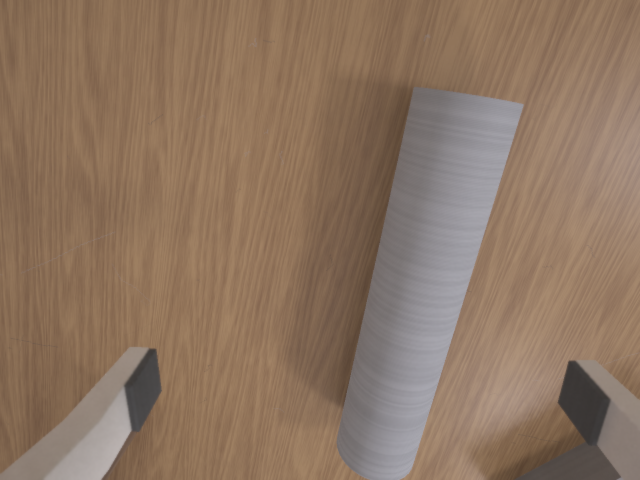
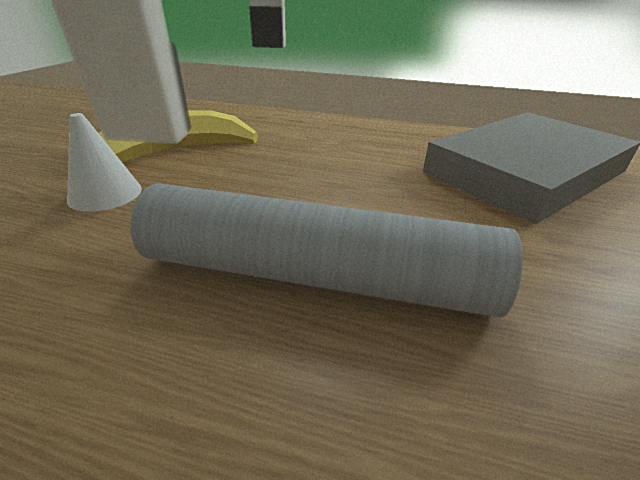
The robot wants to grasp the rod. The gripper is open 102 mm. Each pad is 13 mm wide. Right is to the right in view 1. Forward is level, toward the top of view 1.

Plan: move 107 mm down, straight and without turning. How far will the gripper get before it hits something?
About 73 mm

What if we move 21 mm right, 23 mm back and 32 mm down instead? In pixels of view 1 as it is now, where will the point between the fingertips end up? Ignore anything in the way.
[411, 371]

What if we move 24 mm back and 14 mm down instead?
[353, 412]
